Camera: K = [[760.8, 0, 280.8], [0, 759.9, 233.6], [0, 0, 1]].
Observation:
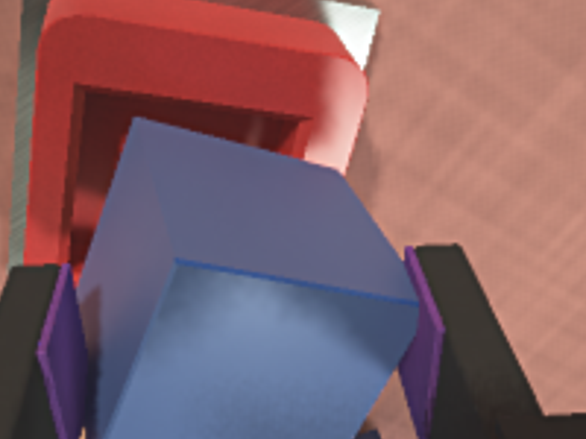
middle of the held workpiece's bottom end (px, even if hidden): (204, 234)
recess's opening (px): (180, 204)
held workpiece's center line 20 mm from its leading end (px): (228, 301)
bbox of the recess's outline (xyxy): [66, 95, 301, 293]
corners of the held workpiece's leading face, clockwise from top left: (135, 118), (333, 169), (258, 326), (74, 299)
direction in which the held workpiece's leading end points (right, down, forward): [-0.27, -0.54, 0.79]
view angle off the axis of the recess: 31°
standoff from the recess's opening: 10 mm
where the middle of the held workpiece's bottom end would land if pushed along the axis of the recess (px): (199, 207)
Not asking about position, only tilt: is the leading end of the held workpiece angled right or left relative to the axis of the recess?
left
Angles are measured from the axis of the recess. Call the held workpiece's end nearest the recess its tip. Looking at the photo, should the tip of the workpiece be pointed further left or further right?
It should be pointed further right.
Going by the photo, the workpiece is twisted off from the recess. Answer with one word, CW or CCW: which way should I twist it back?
CCW
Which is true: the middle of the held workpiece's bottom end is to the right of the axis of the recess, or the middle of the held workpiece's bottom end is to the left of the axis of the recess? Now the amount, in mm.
4 mm right
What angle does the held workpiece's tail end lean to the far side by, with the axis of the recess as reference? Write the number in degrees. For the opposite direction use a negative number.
1
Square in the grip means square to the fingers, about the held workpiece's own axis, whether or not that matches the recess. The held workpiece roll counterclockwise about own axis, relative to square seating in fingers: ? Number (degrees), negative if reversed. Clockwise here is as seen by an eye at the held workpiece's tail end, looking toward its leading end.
-24
